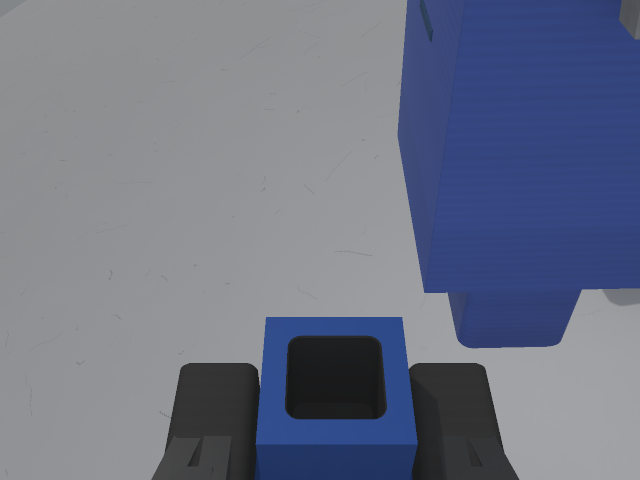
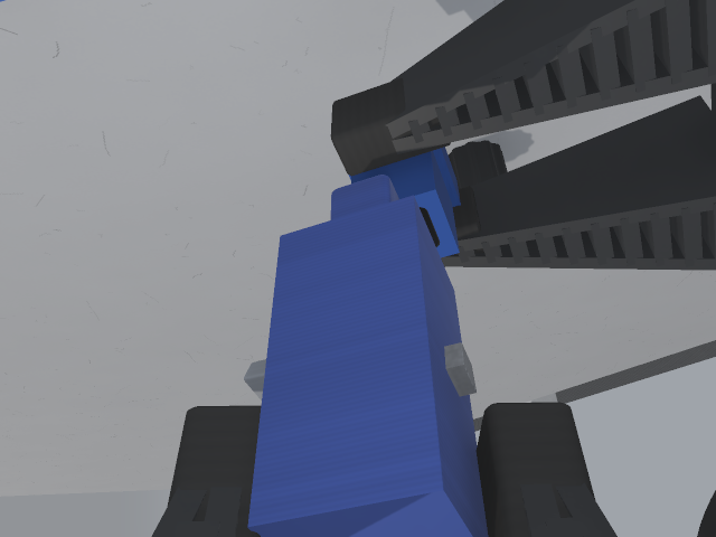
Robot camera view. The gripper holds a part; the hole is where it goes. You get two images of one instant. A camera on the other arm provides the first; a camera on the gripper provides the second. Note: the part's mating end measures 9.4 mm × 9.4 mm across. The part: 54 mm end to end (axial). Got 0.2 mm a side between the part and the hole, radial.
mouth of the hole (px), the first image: (335,375)
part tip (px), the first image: (499,308)
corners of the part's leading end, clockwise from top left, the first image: (445,275), (534,273), (560,346), (460,348)
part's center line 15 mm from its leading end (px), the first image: (533,185)
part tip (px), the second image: (369,203)
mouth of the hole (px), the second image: (406,234)
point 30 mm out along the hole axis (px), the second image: (416,367)
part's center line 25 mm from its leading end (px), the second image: (372,326)
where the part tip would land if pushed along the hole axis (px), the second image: (368,169)
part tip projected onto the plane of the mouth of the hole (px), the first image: (482,363)
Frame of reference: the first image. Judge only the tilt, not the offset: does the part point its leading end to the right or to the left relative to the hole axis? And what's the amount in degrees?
right, 1°
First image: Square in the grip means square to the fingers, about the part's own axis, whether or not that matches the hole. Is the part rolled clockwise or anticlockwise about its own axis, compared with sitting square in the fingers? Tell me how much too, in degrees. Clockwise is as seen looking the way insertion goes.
anticlockwise, 21°
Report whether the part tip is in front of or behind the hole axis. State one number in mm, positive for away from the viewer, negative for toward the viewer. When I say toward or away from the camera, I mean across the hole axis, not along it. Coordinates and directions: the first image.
5.2
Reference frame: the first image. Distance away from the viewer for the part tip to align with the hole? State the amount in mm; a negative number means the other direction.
-5.2
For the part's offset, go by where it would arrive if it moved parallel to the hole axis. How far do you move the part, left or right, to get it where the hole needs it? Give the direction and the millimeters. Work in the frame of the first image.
14.6 mm left
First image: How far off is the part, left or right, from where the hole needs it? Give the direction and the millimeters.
14.6 mm right
